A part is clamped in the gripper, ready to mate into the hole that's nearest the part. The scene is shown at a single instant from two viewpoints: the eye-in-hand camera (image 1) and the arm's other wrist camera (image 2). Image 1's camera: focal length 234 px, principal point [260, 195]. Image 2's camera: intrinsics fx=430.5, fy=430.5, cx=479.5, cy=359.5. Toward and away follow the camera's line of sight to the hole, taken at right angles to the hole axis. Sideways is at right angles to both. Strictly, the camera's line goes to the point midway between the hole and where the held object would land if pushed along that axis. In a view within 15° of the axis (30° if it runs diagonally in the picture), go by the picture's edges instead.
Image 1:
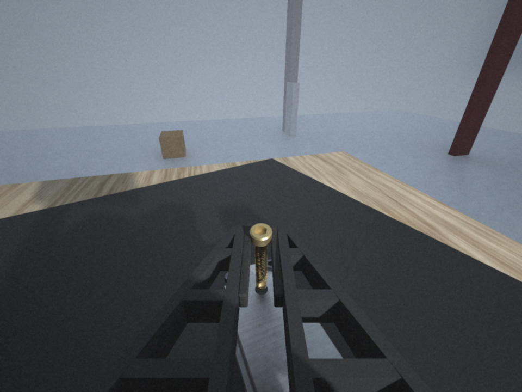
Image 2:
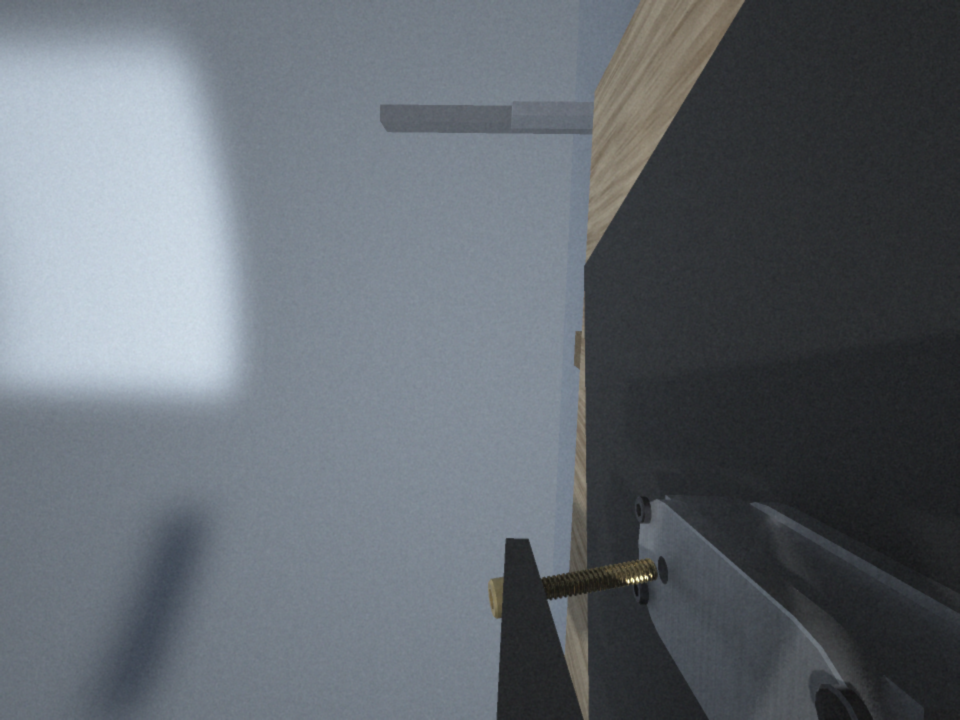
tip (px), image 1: [261, 285]
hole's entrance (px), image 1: [261, 289]
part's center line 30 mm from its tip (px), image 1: [261, 245]
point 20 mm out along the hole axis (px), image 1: [261, 256]
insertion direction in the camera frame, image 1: [0.00, 0.88, 0.48]
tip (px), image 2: [652, 569]
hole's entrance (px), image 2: [662, 570]
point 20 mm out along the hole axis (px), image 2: [576, 567]
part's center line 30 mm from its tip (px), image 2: [529, 591]
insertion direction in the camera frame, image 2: [1.00, 0.02, -0.02]
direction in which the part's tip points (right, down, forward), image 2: [0.98, -0.08, 0.19]
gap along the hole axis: 2.4 mm
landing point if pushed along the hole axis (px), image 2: [662, 569]
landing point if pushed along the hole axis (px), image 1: [261, 288]
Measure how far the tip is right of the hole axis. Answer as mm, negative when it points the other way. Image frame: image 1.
0.0
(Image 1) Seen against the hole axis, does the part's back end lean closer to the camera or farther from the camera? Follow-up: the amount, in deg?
closer, 13.5°
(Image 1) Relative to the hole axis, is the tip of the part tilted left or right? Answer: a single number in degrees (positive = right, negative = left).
0.2
